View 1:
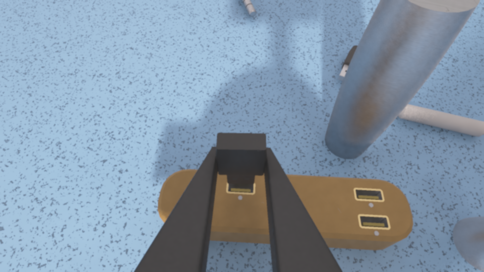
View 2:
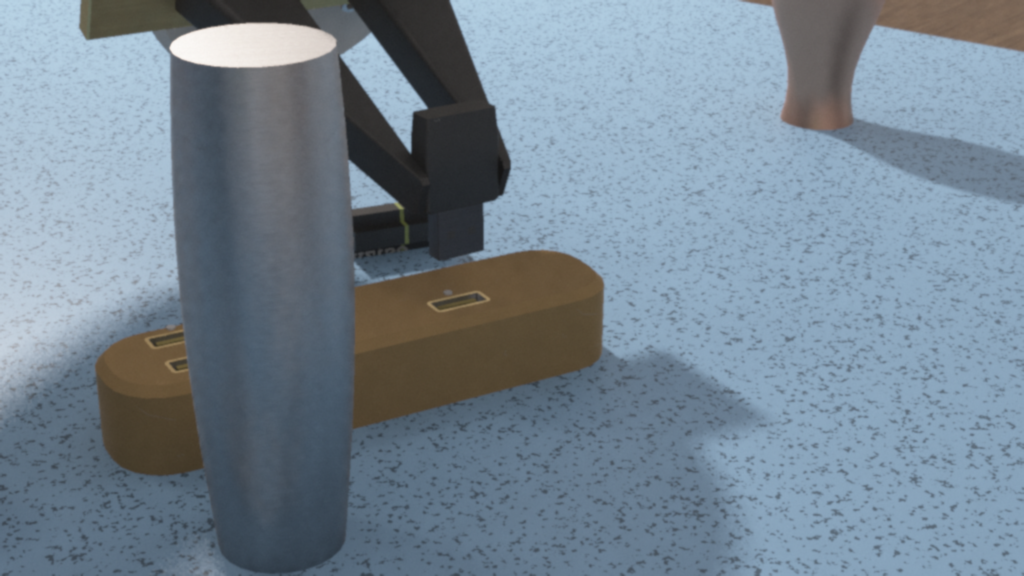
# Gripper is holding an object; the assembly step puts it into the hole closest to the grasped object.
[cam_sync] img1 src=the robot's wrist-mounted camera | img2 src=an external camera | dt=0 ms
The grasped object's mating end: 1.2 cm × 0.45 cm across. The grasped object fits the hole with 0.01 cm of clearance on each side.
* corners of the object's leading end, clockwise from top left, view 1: [227, 174], [254, 175], [254, 184], [227, 183]
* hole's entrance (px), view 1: [240, 187]
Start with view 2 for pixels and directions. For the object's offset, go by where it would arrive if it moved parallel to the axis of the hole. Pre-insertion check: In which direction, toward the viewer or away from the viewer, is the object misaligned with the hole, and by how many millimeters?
Away from the viewer, 0.8 mm
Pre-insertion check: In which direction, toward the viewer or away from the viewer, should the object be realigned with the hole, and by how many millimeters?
Toward the viewer, 0.8 mm
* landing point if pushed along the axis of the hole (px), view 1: [240, 189]
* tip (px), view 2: [456, 253]
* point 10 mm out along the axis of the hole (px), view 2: [458, 261]
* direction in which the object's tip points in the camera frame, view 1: [-0.01, 0.53, 0.85]
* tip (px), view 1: [240, 179]
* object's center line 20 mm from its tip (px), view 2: [455, 168]
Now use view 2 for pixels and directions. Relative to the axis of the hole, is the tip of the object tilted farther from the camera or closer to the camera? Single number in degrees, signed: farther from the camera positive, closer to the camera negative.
-0.9
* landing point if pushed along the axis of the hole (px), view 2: [457, 300]
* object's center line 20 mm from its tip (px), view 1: [241, 158]
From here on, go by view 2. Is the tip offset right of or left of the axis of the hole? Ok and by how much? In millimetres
0.4 mm left
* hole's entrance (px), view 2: [458, 301]
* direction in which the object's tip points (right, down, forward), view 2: [0.00, 0.92, 0.39]
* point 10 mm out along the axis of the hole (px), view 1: [241, 179]
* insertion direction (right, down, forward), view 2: [-0.01, 0.92, 0.40]
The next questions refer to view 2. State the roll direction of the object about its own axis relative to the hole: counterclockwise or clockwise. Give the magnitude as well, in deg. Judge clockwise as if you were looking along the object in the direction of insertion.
2.4° counterclockwise
